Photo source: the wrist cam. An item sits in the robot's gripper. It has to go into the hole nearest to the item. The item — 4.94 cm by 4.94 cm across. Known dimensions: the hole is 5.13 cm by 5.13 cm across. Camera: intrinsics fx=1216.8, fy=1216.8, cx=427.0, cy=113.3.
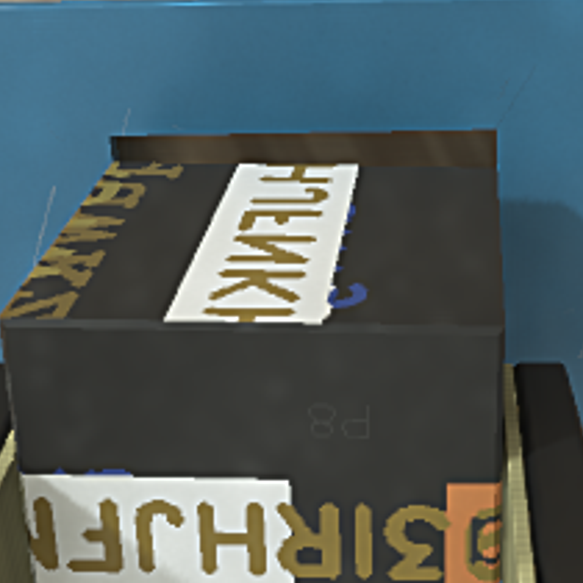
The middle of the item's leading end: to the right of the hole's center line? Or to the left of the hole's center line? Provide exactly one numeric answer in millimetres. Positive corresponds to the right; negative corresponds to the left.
0.5

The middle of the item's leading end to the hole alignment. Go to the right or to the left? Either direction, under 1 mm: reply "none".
none

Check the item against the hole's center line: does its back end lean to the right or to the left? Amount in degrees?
0°

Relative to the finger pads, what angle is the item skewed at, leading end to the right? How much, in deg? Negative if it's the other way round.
2

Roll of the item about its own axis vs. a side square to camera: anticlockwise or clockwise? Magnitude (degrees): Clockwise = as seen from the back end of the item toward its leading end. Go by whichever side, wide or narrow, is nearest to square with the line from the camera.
Anticlockwise, 14°

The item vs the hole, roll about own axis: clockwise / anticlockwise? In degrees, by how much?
Clockwise, 1°

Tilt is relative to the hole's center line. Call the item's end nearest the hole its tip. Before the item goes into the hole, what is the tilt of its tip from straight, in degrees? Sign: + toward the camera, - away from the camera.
+2°

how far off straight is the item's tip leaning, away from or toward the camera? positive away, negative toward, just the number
-2°

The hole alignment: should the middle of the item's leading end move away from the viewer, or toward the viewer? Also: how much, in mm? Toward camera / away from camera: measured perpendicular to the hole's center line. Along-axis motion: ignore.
Toward, 1.3 mm

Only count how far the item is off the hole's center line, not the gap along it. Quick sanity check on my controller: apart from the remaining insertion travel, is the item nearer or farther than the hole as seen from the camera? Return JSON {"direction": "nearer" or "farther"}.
{"direction": "farther"}
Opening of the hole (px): (313, 307)
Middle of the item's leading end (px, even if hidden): (310, 332)
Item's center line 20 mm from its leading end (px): (289, 417)
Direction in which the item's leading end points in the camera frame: [0.04, -0.34, 0.94]
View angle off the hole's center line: 28°
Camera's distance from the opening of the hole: 17.1 cm
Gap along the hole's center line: 4.6 mm
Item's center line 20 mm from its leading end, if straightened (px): (292, 413)
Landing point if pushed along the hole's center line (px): (314, 316)
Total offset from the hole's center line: 1.3 mm
